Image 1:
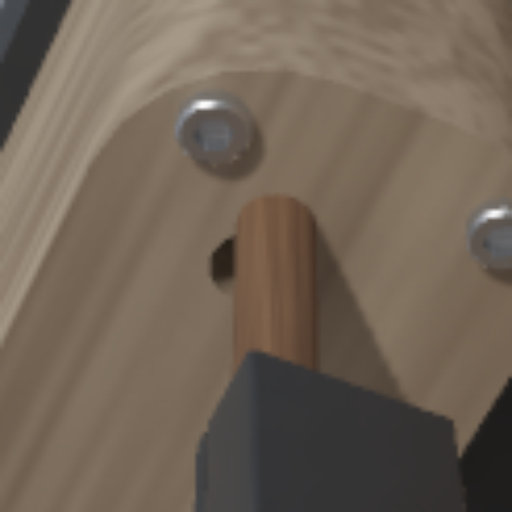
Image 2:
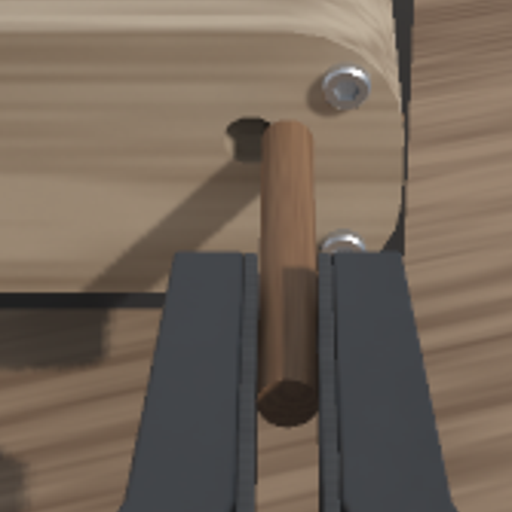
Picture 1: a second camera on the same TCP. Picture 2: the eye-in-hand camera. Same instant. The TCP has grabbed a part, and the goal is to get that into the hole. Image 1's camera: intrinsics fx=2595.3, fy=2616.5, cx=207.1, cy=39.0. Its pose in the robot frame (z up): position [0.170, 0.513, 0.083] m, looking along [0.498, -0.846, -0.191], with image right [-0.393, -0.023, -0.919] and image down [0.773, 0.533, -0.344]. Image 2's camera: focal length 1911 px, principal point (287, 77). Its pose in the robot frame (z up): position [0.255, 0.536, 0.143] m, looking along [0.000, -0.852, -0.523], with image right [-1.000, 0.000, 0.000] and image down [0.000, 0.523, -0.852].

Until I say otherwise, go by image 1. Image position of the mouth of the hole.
(252, 267)
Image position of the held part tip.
(276, 227)
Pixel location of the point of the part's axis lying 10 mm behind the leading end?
(275, 332)
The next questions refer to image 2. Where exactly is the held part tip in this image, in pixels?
(287, 141)
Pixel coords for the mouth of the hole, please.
(250, 140)
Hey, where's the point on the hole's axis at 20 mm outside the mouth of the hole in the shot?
(247, 270)
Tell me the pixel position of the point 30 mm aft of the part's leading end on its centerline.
(287, 347)
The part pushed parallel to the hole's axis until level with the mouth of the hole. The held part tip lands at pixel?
(287, 140)
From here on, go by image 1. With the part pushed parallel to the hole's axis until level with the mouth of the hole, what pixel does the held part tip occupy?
(276, 225)
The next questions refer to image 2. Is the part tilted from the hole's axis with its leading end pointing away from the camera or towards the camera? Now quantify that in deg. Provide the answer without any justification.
0°
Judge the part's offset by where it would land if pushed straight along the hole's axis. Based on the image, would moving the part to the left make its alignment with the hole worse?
No
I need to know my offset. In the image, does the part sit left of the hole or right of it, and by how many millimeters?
Right of it, 3.4 mm
